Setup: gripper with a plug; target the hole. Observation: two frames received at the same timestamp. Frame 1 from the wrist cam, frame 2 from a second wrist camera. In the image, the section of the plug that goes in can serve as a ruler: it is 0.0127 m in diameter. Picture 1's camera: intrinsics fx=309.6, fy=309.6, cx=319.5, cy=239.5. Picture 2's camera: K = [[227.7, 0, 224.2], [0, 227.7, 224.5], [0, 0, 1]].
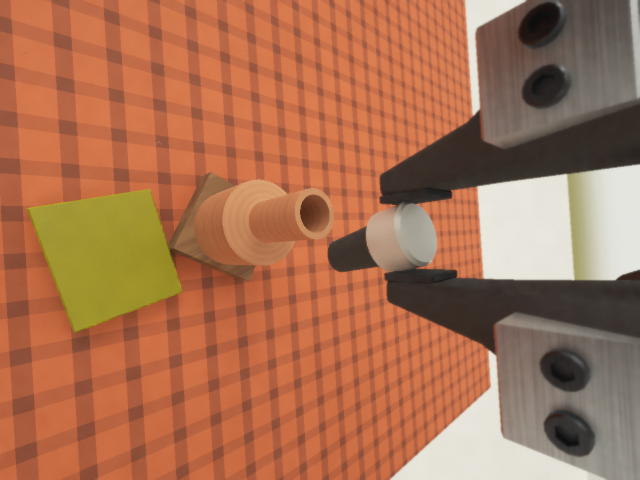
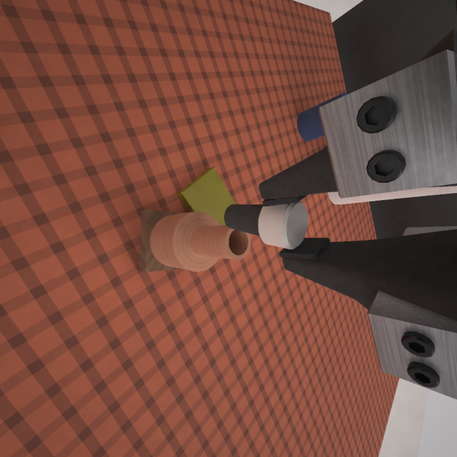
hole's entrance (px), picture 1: [315, 213]
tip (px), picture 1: [339, 256]
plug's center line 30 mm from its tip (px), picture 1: [415, 233]
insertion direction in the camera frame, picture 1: [-0.65, 0.05, 0.75]
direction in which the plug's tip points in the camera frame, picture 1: [-0.62, 0.24, 0.75]
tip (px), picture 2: [232, 216]
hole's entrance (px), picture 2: [238, 241]
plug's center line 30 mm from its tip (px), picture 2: [294, 224]
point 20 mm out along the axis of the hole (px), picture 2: [271, 242]
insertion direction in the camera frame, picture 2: [-0.64, 0.04, 0.76]
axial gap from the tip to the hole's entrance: 6.8 mm
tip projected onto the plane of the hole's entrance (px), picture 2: [223, 217]
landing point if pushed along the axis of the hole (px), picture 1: [326, 256]
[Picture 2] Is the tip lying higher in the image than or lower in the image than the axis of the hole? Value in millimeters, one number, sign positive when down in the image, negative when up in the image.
-12.1
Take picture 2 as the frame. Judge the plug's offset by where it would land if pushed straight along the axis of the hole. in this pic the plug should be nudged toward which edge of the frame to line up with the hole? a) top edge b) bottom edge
b
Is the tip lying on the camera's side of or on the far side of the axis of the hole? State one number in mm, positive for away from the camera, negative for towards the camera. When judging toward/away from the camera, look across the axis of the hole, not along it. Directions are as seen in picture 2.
-9.6
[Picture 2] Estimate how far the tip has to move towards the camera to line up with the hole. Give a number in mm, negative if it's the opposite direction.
-9.6
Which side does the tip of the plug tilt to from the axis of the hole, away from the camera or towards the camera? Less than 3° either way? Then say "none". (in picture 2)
towards
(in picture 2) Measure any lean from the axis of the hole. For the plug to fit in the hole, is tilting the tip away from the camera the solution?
Yes
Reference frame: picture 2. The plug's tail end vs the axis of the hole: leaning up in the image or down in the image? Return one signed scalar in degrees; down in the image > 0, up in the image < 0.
10
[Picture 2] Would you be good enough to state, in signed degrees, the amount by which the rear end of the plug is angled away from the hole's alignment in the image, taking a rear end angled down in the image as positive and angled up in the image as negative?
+10°
